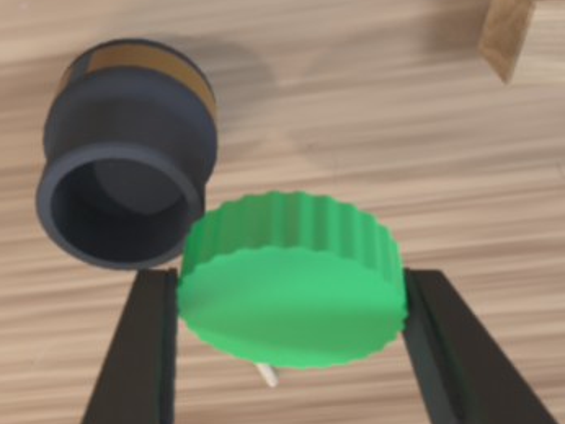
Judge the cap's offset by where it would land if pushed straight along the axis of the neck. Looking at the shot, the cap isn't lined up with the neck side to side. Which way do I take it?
Left

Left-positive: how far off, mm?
-36.6 mm

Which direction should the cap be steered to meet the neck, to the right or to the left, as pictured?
It should be steered to the left.

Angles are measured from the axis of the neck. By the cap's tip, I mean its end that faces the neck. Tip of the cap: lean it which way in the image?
Left

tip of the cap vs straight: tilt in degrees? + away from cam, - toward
-9°

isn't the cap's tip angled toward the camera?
yes

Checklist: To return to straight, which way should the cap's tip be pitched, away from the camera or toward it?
The tip should be pitched 9° away from the camera.

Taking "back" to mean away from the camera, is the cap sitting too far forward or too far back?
too far back

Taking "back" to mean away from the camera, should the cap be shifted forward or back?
forward
